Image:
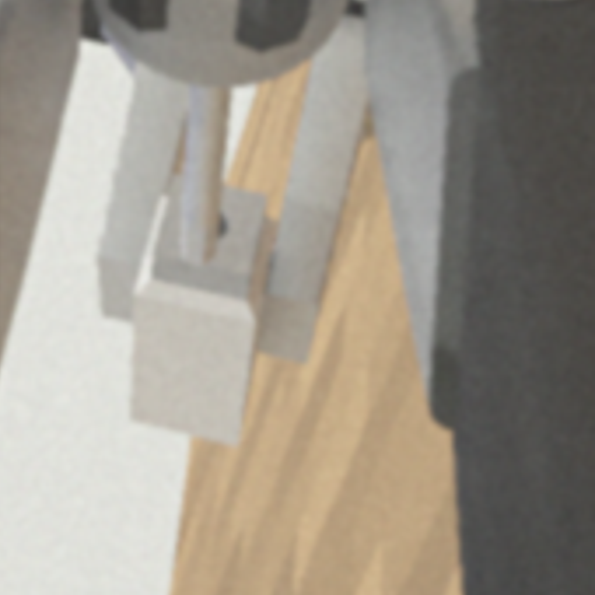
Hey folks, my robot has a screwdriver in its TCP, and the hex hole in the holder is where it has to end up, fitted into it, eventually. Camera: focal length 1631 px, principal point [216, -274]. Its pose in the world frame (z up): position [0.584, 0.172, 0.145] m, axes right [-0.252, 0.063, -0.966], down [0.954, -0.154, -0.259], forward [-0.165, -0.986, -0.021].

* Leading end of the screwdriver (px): [198, 250]
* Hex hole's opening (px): [210, 223]
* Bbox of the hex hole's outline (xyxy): [192, 207, 228, 239]
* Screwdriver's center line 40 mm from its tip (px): [212, 62]
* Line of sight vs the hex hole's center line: 32°
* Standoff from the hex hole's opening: 12 mm
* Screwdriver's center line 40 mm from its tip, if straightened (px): [219, 11]
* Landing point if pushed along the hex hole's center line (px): [193, 307]
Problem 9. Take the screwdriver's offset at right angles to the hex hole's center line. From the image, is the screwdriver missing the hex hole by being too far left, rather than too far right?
Yes
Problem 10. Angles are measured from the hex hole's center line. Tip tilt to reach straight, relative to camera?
8° toward the camera.
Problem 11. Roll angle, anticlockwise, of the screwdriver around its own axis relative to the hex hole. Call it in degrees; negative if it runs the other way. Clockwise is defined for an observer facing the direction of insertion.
-5
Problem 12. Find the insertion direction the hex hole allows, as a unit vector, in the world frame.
[0.62, -0.77, -0.15]
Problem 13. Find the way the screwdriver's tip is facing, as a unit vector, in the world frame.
[0.51, -0.85, -0.15]
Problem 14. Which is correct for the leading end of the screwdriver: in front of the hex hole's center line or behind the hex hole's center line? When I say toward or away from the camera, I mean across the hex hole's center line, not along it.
In front
